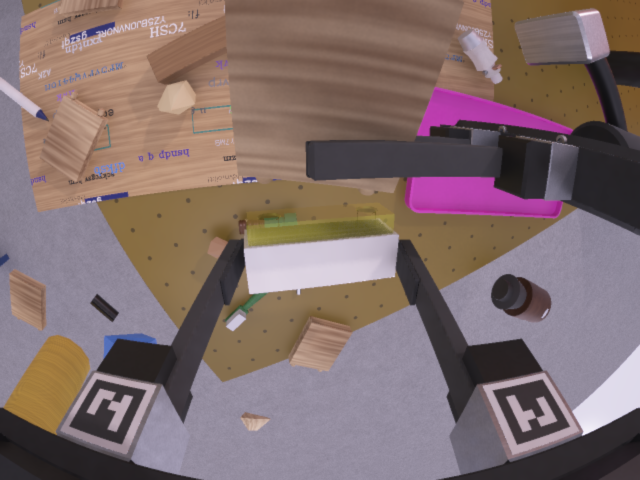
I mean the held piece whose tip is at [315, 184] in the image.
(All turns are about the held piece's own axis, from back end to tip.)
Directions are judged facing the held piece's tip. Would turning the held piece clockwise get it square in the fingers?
Yes
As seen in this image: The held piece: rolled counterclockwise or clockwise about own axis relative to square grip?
Clockwise
